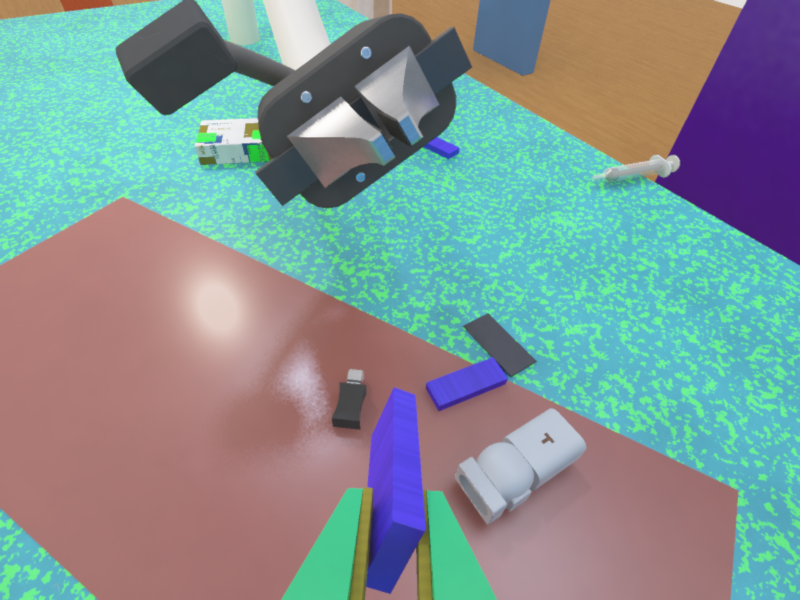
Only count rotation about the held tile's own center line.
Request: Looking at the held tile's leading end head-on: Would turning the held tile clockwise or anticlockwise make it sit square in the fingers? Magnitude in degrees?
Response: 20.5° clockwise
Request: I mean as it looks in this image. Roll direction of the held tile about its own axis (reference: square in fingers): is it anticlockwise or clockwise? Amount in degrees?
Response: 20.5° clockwise
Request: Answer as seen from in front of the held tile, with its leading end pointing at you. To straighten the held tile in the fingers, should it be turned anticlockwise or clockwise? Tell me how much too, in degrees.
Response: 20.5° clockwise
